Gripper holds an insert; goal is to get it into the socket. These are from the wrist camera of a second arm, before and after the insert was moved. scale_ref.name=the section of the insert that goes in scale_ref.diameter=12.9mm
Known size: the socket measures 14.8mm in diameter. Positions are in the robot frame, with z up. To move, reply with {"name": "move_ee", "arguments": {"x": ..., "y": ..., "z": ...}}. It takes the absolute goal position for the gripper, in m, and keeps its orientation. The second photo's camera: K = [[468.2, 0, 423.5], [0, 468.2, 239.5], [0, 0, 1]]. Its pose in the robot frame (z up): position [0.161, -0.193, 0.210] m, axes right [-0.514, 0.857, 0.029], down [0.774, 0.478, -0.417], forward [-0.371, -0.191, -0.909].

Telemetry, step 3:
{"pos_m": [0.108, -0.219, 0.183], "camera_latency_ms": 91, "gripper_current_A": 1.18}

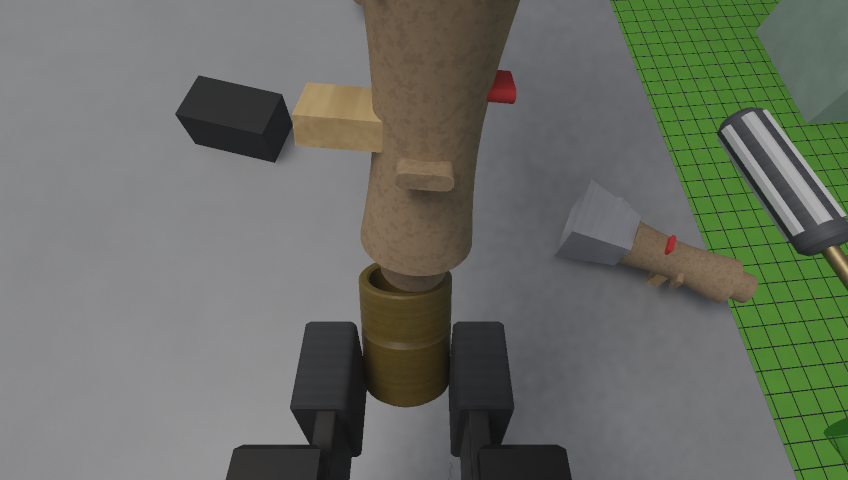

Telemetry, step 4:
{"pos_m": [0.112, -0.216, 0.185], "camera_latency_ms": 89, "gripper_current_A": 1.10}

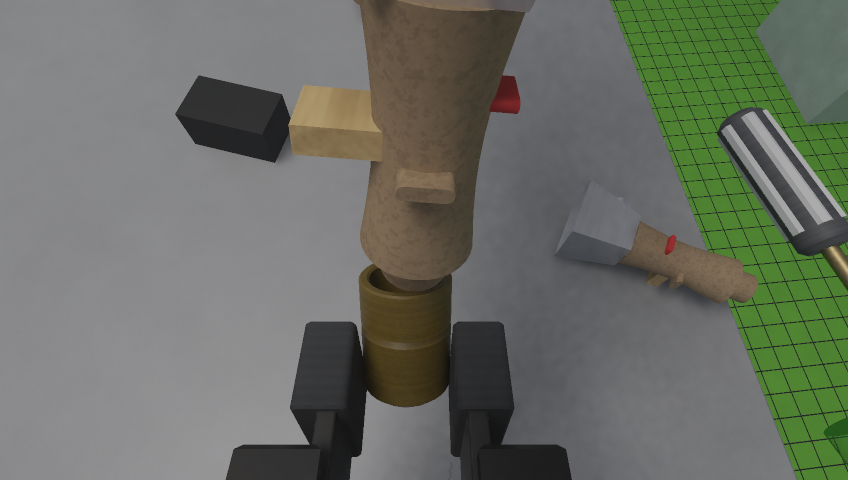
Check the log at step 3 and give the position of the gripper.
[0.108, -0.219, 0.183]
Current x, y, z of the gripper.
[0.112, -0.216, 0.185]
